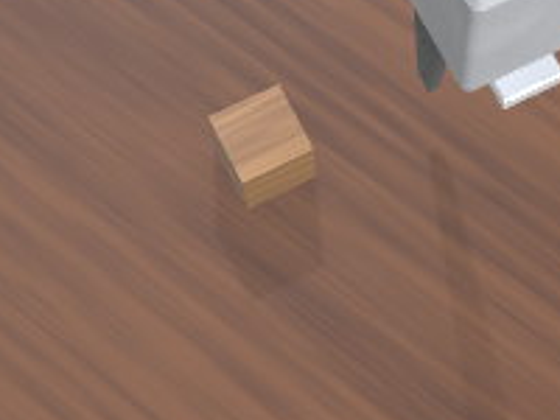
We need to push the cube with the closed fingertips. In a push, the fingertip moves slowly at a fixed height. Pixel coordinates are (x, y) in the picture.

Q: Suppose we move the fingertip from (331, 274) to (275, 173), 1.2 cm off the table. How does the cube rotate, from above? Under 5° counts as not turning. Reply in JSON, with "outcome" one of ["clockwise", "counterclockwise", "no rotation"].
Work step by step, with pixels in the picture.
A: In the picture, it goes mostly up.
The center of mass is at (262, 147).
The push's line passes through the center of mass.
Pushing up, through the center of mass, slides it with almost no turn.
Answer: {"outcome": "no rotation"}
